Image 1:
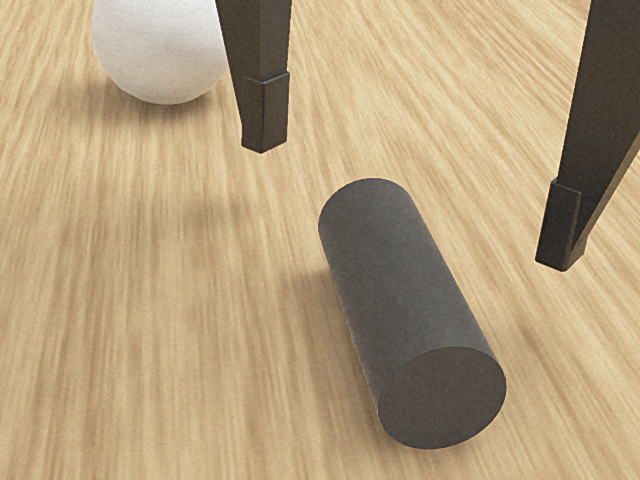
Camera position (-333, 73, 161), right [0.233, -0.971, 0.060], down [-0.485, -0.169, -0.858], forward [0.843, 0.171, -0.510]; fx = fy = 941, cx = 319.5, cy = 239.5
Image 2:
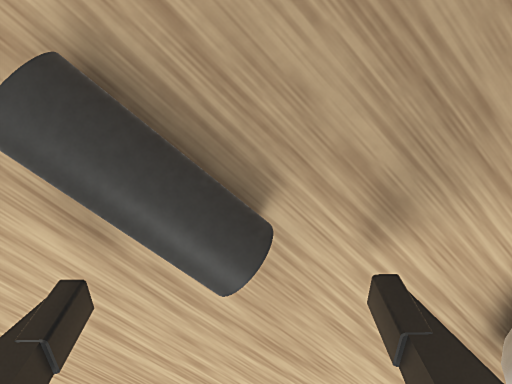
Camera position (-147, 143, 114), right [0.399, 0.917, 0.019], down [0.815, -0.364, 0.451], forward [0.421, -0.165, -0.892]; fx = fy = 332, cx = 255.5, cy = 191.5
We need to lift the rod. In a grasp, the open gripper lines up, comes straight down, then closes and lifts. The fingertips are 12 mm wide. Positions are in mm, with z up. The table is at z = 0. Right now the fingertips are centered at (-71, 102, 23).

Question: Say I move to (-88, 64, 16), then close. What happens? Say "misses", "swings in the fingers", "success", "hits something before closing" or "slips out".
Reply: slips out
